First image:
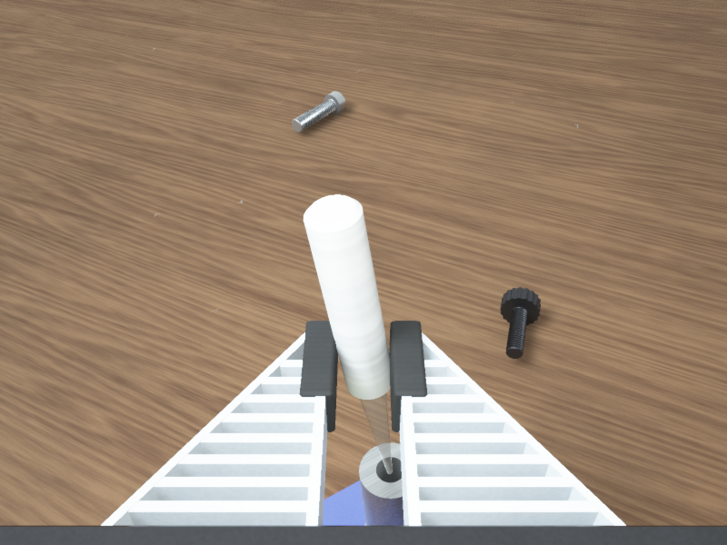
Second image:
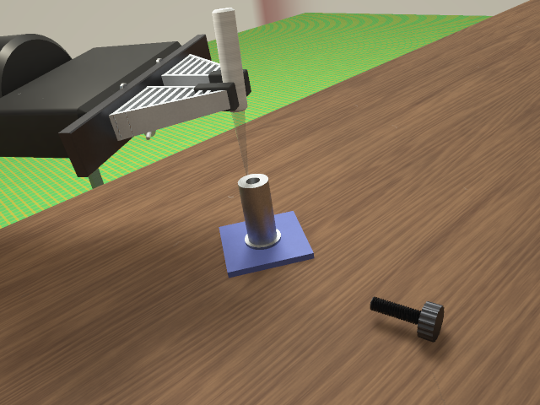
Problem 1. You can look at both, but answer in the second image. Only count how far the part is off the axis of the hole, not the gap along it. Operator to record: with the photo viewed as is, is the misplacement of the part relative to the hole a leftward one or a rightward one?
Leftward
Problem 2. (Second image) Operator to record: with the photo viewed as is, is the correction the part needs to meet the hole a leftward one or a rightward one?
Rightward
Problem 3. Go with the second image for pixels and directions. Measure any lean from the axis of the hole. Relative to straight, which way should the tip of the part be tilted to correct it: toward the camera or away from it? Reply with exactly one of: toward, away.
away
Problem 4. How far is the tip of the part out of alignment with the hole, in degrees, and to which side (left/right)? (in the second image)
2 degrees, left
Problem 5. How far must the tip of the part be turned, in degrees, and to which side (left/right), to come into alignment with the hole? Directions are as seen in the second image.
2 degrees, right
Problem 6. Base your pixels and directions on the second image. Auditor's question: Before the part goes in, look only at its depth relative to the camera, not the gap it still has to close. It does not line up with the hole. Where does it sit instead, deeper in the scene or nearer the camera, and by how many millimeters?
Deeper in the scene, 1.2 mm
